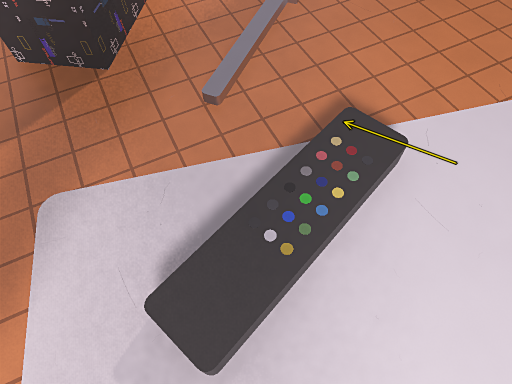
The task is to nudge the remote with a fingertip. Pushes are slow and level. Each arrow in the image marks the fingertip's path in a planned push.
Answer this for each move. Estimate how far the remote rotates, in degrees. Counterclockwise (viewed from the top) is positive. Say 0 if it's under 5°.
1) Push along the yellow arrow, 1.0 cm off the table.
22
